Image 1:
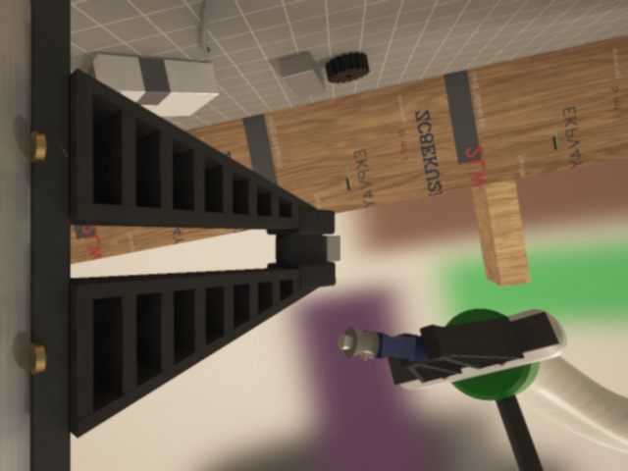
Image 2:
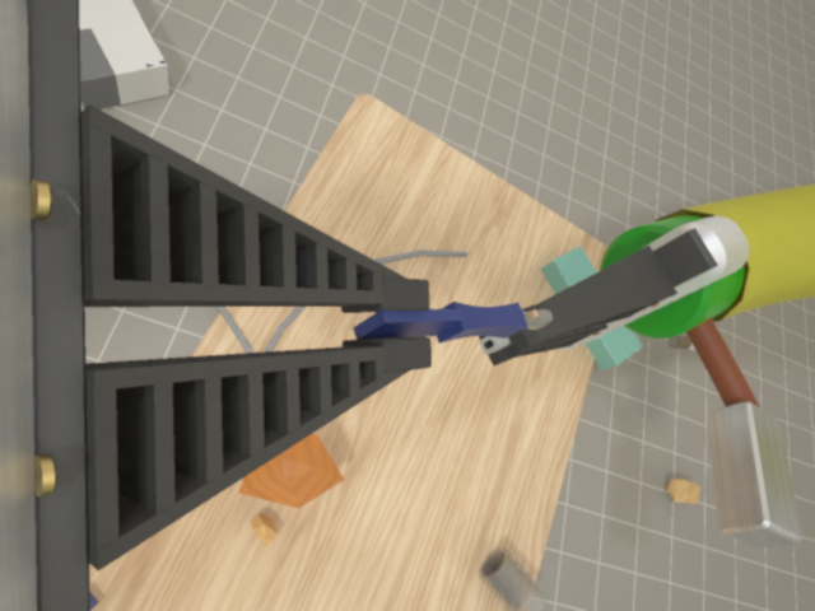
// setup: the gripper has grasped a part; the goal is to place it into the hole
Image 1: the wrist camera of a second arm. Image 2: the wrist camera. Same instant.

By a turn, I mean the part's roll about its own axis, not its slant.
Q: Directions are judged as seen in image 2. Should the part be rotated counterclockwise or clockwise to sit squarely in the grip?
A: clockwise
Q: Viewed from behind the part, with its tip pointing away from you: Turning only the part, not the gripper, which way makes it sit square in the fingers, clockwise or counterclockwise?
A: clockwise
